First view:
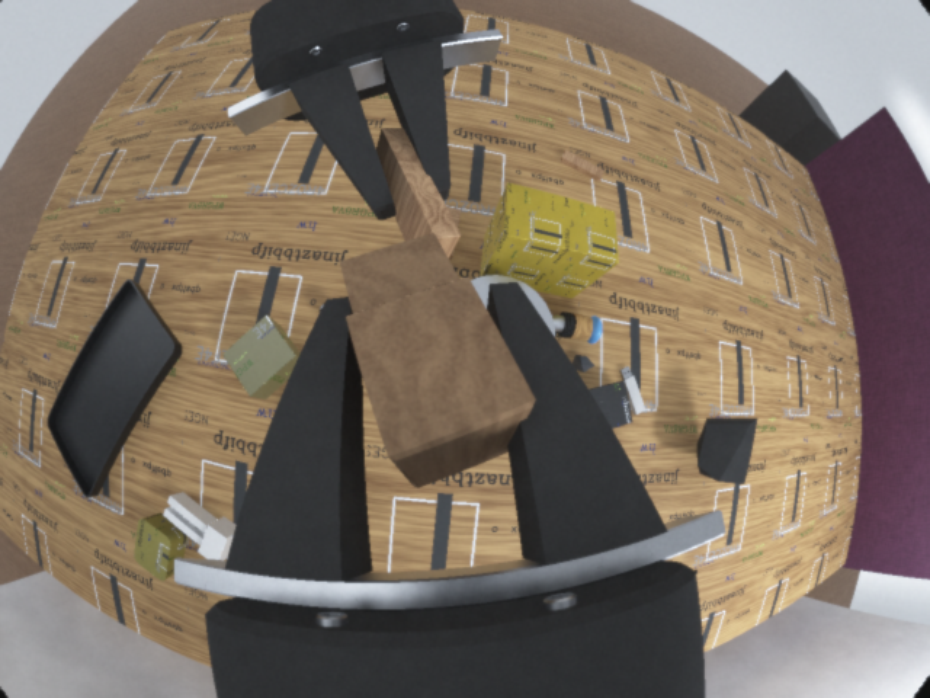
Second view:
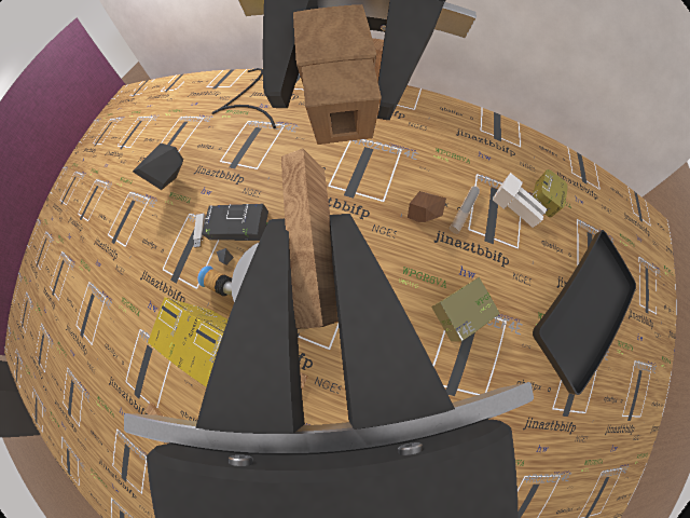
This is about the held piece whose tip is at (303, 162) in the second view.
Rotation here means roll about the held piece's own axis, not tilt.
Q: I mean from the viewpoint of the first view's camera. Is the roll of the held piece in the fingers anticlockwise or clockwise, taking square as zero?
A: Clockwise
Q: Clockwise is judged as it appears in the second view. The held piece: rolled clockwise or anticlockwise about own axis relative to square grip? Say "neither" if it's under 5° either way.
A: Anticlockwise
